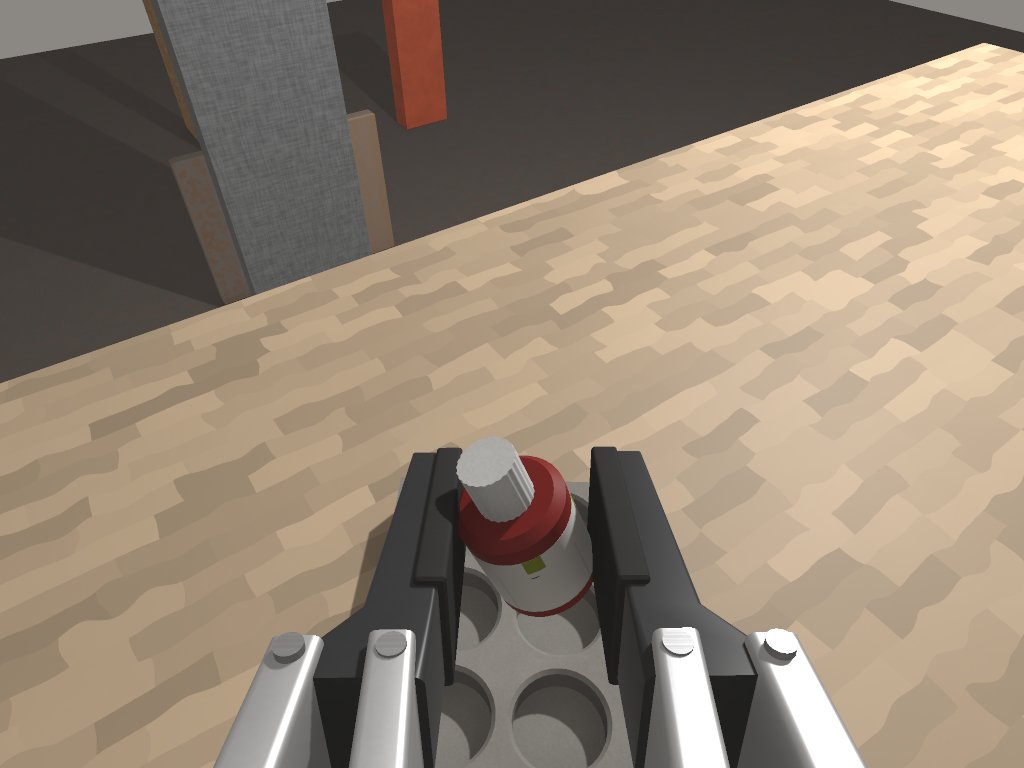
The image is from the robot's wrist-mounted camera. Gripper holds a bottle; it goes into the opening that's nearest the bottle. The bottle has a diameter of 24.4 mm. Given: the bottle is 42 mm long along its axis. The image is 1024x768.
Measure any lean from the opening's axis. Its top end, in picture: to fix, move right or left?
right

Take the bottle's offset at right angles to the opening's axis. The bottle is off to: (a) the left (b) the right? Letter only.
a

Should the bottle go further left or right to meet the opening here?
right

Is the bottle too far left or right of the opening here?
left
